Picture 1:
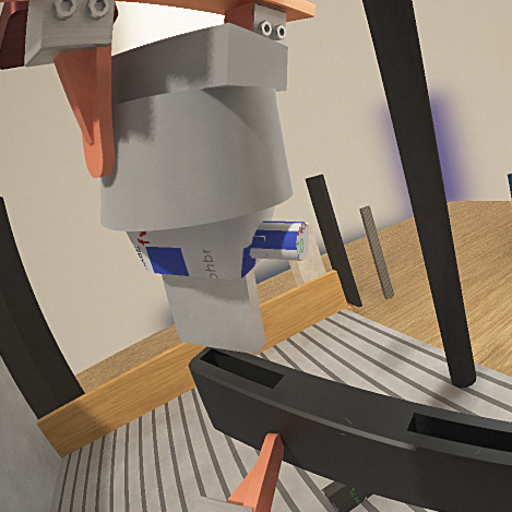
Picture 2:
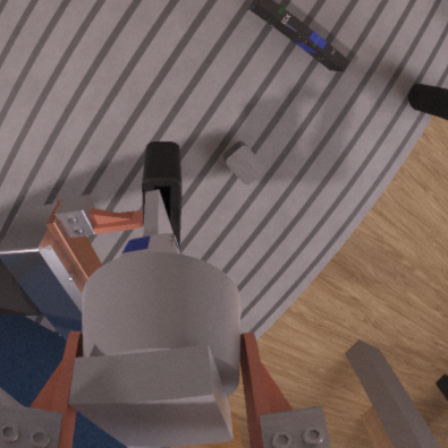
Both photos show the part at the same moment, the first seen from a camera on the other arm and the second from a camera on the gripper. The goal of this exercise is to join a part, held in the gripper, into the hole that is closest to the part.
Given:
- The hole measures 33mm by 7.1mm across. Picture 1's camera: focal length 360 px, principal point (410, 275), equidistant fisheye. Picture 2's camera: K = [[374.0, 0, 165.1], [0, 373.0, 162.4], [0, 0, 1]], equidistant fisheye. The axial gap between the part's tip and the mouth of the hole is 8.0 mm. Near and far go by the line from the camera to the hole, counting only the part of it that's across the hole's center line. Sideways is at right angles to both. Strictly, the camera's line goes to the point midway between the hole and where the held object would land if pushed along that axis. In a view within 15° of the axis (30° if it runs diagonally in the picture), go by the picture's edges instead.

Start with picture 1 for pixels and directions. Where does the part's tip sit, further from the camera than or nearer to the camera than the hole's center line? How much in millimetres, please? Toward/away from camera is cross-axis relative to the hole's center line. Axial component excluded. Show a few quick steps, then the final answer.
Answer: Picture 1: tip at (221, 343), hole at (239, 367)
Picture 2: tip at (161, 217), hole at (162, 215)
Let g be the gap along the axis, d the offset away from picture 1's camera, and s the offset to the right in picture 1
s ≈ -3.6 mm
In picture 1 it looks 8.8 mm out along the axis: 0.79 g + 0.61 d + 0.01 s = 8.8
In picture 2 it looks 1.0 mm out along the axis: 0.65 g - 0.59 d + 0.48 s = 1.0
Solving: g = 8.0 mm, d = 4.2 mm
So: further, 4.2 mm

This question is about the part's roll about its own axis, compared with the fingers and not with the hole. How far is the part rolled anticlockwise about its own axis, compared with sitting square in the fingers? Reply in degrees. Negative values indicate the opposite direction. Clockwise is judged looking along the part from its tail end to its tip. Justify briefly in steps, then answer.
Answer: Across its tip, its midline runs from (186, 338) to (261, 349)
Square in the fingers, that would run from (192, 332) to (255, 356)
So it's rolled about 14° anticlockwise
So: 14

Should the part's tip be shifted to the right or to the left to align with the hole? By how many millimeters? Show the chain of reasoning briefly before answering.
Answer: Tip at (221, 343), hole at (239, 367)
Gap along the axis ≈ 8.0 mm
Pushed straight in, it lands at (227, 362)
Its miss has a component of 10.4 px to the left
Scale that way ≈ 2.85 px/mm
Offset = 10.4 / 2.85 = 3.6 mm
So: right, 3.6 mm

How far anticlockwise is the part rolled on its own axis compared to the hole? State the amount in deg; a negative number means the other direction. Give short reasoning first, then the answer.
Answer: Across its tip, its midline runs from (186, 338) to (261, 349)
Matched to the hole, that would run from (192, 332) to (255, 356)
So it's rolled about 14° anticlockwise
So: 14
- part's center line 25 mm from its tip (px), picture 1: (205, 274)
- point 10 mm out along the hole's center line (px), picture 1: (232, 343)
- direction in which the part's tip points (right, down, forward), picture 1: [-0.05, 0.90, 0.43]
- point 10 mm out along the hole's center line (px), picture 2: (162, 230)
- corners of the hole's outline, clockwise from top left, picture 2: (154, 185), (170, 185), (169, 241), (155, 241)
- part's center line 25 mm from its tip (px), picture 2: (162, 261)
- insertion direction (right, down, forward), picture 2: [0.00, -0.54, 0.84]
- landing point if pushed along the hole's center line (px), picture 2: (162, 205)
